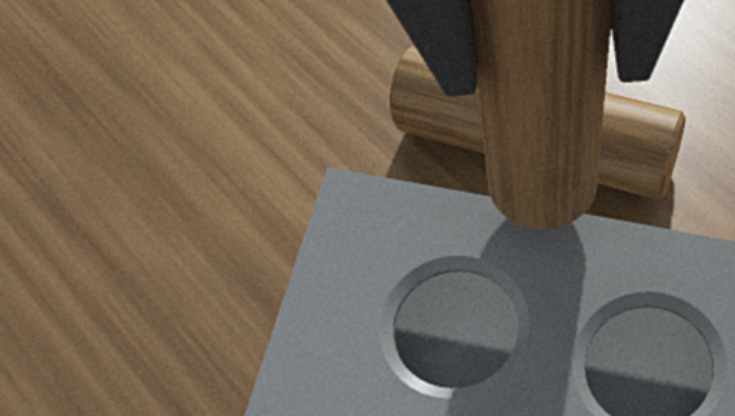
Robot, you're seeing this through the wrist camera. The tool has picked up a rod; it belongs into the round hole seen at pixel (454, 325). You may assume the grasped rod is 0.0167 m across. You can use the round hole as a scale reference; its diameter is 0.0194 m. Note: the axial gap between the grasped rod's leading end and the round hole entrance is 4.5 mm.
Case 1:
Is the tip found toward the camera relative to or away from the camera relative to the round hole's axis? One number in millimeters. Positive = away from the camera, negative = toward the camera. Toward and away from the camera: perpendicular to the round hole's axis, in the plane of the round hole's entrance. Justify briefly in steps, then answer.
Tip at x=542, y=185, round hole at x=454, y=325
Gap along the axis ≈ 4.5 mm
Pushed straight in, it lands at x=544, y=199
Its miss has a component of 101.3 px away from the camera
Scale that way ≈ 5.91 px/mm
Offset = 101.3 / 5.91 = 17.1 mm
So: 17.1
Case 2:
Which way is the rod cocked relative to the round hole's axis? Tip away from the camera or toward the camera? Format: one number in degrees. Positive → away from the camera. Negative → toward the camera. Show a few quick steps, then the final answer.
Tip at x=542, y=185
30 mm back along its center line: x=541, y=44
If it were straight, that would be at x=530, y=66
The difference has a component of 19.8 px away from the camera
At about 7.03 px/mm, that's 19.8 / 7.03 = 2.8 mm
Its back end leans asin(2.8 / 30) = 5° that way, so its tip points toward the camera
So: -5
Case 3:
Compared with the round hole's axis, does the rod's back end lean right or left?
Right
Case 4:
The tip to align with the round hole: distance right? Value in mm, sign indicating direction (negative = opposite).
-18.2
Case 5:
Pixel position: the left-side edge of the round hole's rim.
x=392, y=339
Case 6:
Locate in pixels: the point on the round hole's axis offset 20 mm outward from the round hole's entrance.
x=431, y=274
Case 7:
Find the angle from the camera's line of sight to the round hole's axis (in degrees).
21°
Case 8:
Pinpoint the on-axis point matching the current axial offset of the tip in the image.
x=449, y=315
